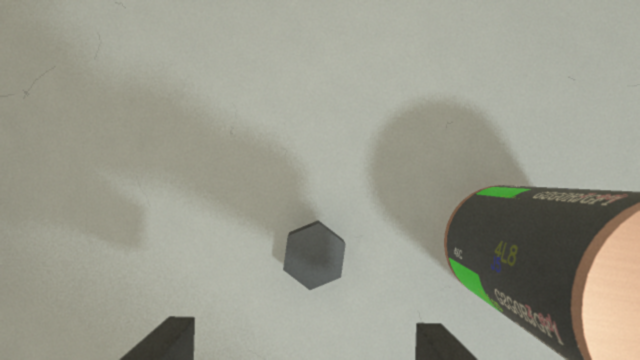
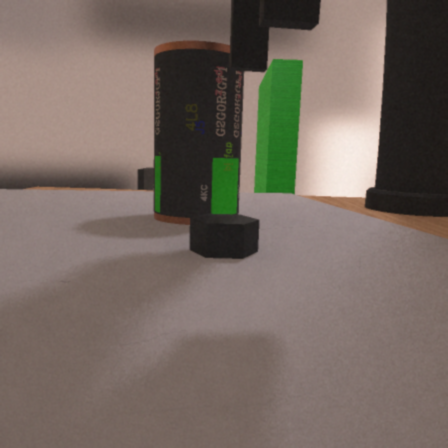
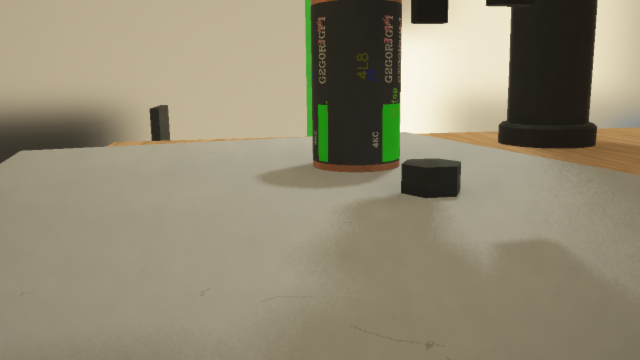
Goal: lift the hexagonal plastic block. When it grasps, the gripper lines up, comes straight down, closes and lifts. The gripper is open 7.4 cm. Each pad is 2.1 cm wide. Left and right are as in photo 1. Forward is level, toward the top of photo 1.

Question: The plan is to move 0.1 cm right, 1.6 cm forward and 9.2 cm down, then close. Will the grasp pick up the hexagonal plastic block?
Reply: Yes.

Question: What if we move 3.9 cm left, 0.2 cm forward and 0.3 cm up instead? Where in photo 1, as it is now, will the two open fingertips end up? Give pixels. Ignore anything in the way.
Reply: [71, 346] and [300, 351]

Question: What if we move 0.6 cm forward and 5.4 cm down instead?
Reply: [226, 287] and [386, 291]

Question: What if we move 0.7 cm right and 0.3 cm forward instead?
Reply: [215, 340] and [435, 345]

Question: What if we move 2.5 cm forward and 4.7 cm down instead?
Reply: [223, 249] and [389, 254]
